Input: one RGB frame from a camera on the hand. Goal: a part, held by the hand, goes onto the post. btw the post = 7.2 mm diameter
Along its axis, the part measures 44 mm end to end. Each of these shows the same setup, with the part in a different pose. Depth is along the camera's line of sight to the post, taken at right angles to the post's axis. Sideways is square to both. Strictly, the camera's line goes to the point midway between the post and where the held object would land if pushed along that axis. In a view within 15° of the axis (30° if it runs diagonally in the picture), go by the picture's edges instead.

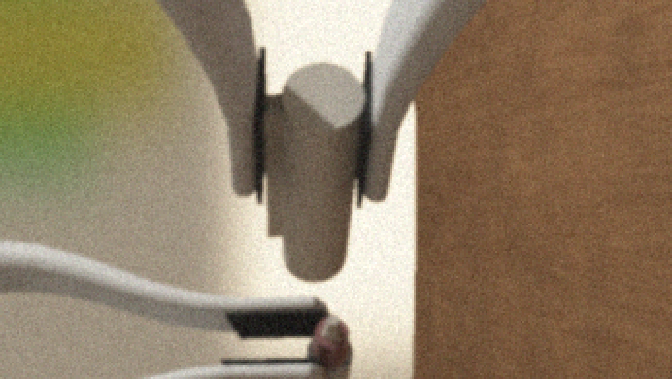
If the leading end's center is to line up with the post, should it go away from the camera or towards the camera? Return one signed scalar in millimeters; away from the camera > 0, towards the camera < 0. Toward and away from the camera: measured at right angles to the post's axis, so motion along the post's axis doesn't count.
0.0
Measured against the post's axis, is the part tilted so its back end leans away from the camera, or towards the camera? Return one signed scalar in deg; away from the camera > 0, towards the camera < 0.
0
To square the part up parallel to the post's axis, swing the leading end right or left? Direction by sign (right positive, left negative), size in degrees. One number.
0
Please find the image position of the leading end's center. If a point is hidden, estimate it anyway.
[314, 254]
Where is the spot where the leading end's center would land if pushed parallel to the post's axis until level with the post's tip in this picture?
[310, 316]
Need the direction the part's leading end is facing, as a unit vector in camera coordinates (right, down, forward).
[0.08, 0.54, 0.84]

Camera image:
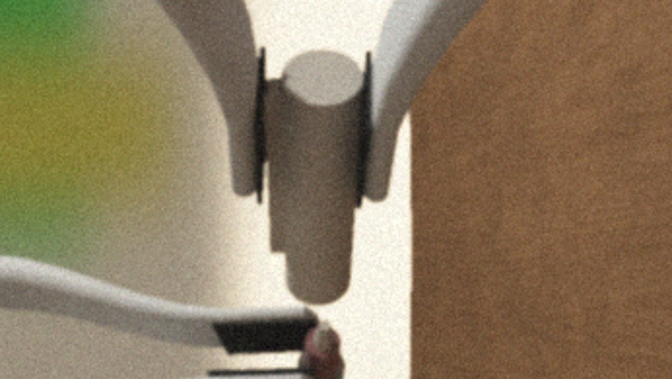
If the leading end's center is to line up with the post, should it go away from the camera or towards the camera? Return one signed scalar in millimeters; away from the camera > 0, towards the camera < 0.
1.7
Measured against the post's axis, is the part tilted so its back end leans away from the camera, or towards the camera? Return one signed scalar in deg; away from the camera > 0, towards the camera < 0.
6
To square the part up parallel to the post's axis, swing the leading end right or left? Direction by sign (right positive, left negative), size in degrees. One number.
-1
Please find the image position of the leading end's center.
[317, 279]
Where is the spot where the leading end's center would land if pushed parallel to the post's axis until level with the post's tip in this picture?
[313, 332]
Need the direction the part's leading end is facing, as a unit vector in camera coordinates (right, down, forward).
[0.08, 0.68, 0.73]

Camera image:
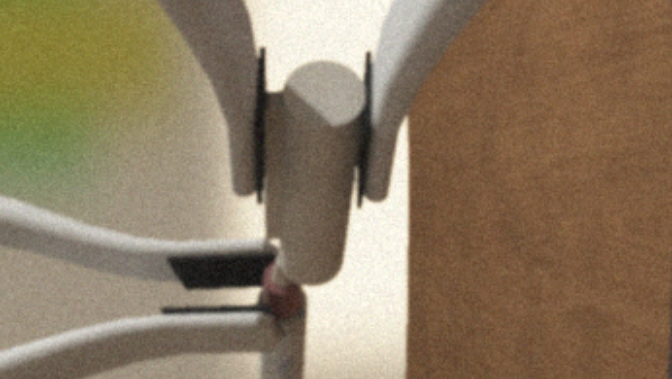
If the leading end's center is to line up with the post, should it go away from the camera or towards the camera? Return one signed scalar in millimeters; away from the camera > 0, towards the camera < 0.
0.8
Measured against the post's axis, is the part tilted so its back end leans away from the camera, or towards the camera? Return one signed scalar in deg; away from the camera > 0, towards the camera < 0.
1
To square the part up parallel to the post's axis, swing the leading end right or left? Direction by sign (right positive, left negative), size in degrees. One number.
1
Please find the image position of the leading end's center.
[311, 258]
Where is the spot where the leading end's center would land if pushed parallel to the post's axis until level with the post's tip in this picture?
[310, 265]
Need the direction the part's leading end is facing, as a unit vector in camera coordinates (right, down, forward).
[0.06, 0.56, 0.83]

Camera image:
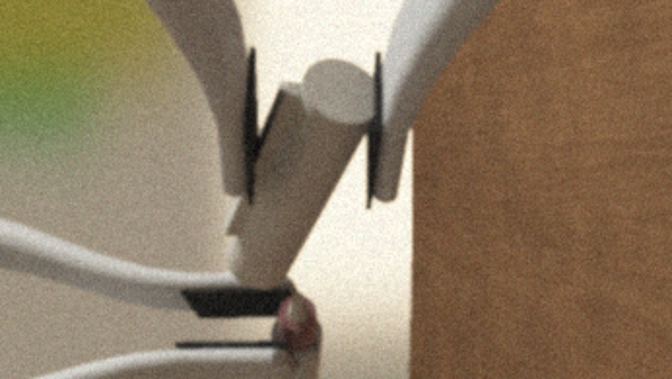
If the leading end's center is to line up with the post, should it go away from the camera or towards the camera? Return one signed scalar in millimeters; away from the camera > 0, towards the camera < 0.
-4.5
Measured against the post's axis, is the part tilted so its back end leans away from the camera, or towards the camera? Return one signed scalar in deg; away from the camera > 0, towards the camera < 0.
6
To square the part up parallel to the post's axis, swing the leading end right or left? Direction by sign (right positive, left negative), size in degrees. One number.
16
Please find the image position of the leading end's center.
[257, 260]
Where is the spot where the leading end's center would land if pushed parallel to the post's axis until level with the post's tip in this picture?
[258, 273]
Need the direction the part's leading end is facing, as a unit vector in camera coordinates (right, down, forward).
[-0.19, 0.58, 0.79]

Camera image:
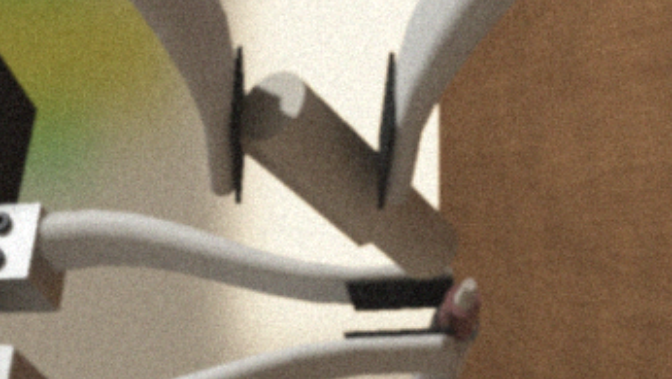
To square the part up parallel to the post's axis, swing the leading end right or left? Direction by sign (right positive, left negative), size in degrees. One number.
-33
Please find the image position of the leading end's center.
[429, 249]
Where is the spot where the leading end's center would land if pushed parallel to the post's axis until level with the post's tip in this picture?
[419, 286]
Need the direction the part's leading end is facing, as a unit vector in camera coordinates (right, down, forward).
[0.62, 0.49, 0.61]

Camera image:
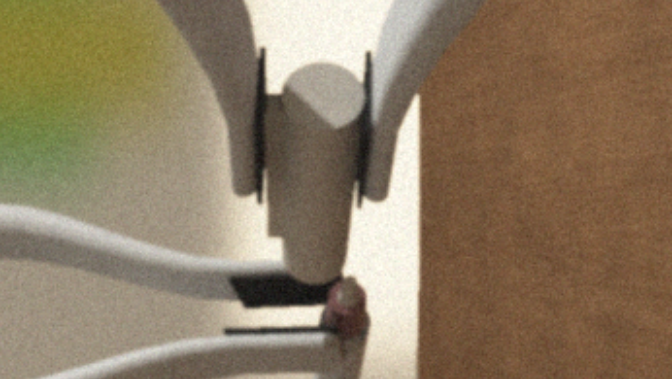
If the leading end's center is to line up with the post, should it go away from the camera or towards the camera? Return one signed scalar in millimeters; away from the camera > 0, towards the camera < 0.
-2.7
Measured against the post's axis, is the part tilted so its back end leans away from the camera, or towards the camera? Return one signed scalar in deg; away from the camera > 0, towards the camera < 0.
0
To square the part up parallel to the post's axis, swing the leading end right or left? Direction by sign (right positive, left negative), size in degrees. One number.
0
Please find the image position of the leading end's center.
[314, 255]
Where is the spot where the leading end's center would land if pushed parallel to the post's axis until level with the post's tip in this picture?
[314, 262]
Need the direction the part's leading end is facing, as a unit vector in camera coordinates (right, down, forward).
[0.08, 0.55, 0.83]

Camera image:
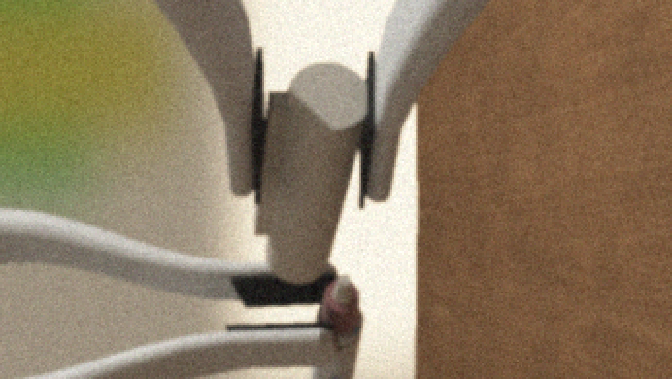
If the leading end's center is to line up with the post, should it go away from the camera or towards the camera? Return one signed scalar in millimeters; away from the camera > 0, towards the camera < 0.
3.1
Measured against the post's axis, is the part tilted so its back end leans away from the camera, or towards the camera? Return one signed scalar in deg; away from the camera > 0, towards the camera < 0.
-1
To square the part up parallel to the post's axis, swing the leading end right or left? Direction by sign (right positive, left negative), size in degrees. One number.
5
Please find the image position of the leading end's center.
[297, 254]
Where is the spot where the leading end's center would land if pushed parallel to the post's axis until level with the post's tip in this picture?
[295, 291]
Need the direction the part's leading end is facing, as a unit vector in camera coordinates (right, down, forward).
[0.00, 0.54, 0.84]
